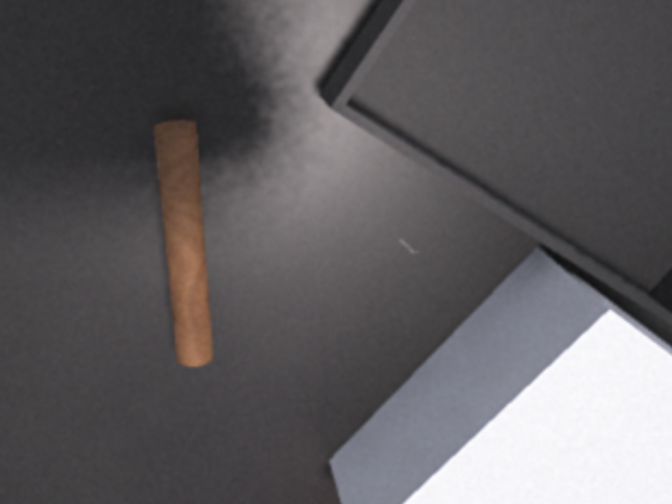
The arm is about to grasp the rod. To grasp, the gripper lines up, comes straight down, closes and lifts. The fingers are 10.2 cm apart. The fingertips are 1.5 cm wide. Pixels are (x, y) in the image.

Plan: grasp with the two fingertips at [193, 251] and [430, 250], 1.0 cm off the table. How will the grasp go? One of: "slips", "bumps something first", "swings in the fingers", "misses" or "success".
bumps something first
